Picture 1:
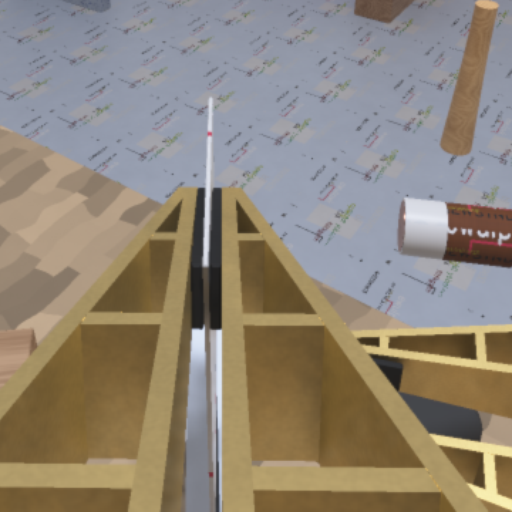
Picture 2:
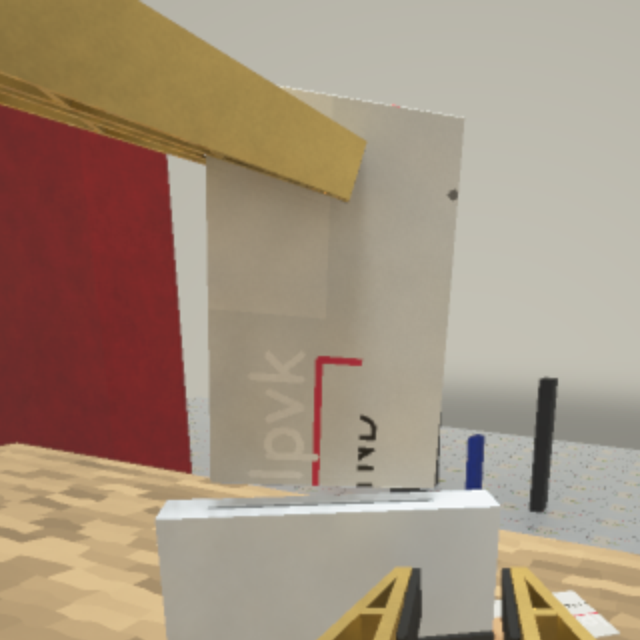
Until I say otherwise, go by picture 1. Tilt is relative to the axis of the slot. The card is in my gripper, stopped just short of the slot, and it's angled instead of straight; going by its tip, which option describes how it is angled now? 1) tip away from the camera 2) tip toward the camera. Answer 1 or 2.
2

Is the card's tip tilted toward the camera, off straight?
Yes.

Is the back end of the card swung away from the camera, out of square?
Yes

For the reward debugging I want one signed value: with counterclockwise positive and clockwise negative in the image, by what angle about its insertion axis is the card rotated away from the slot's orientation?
-2°

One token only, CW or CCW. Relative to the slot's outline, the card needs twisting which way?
CCW
